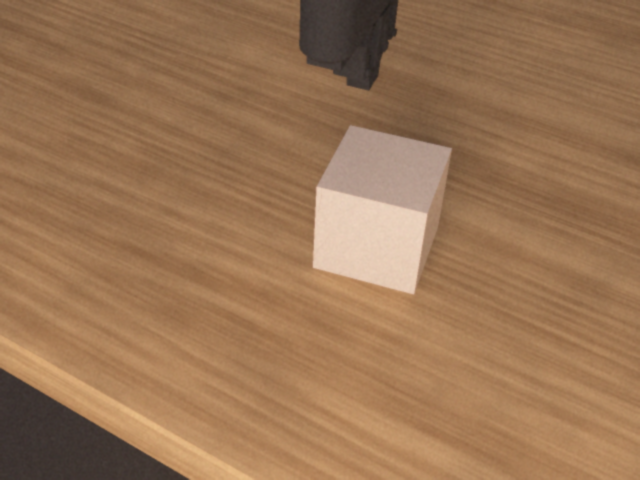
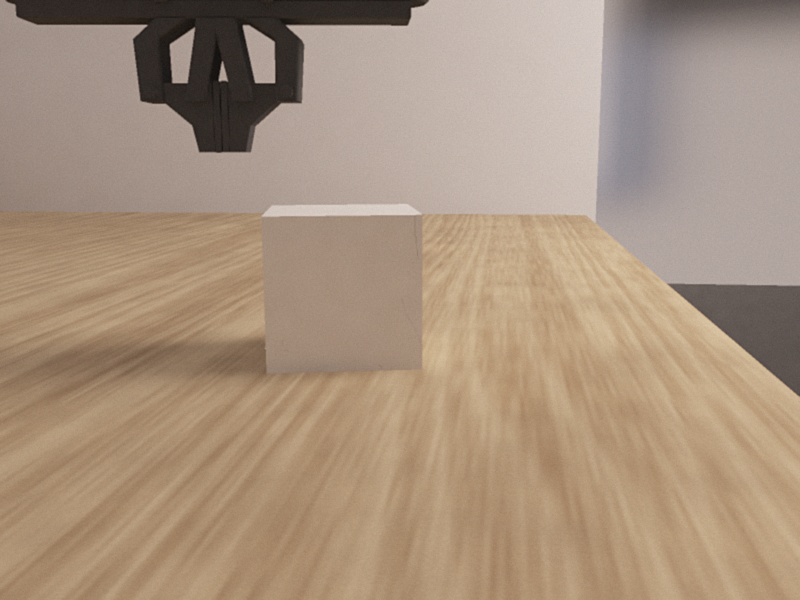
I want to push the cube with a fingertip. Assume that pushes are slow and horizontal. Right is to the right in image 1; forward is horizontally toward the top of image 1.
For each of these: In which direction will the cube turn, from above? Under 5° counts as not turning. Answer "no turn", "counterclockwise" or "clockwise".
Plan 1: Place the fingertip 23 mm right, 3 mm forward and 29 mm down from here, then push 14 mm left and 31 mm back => counterclockwise
